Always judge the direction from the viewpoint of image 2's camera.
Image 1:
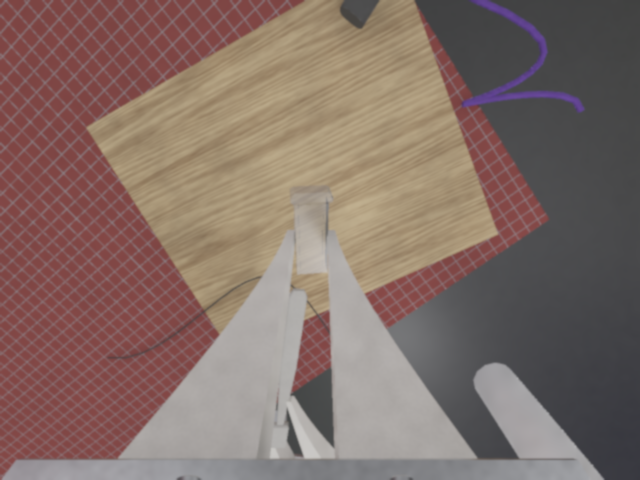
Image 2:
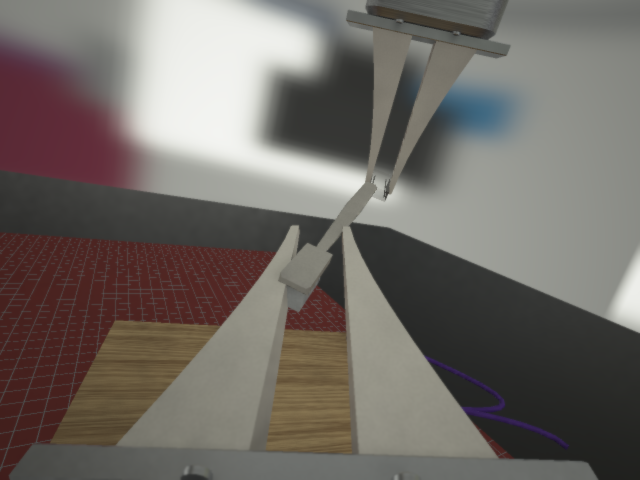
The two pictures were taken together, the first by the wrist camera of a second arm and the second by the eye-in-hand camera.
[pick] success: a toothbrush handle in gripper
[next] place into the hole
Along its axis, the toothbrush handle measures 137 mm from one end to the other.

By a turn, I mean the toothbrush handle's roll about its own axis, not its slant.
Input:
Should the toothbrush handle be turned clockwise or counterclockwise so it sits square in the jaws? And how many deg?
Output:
counterclockwise, 18.1°
